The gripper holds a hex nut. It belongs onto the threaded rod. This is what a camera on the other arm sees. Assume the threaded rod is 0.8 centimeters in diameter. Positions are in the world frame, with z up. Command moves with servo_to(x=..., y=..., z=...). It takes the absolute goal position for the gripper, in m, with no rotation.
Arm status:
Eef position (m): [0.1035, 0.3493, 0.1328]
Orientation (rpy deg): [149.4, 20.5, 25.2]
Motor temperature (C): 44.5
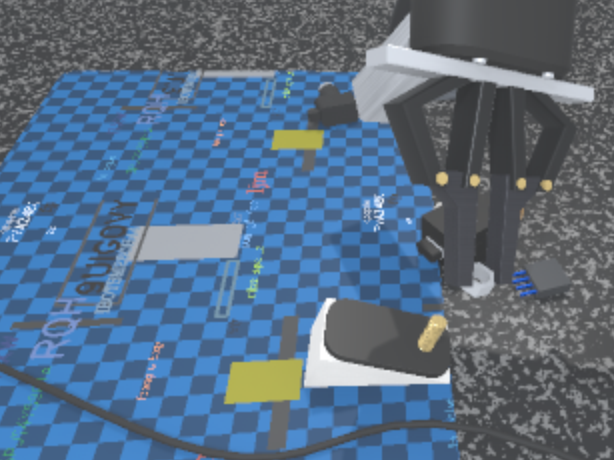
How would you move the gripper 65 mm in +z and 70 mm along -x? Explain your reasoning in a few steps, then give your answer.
Now at [0.1035, 0.3493, 0.1328]
Move by [-0.0700, 0.0000, 0.0650]
x: 0.1035 - 0.0700 = 0.0335
y: 0.3493 + 0.0000 = 0.3493
z: 0.1328 + 0.0650 = 0.1978
Answer: servo_to(x=0.0335, y=0.3493, z=0.1978)
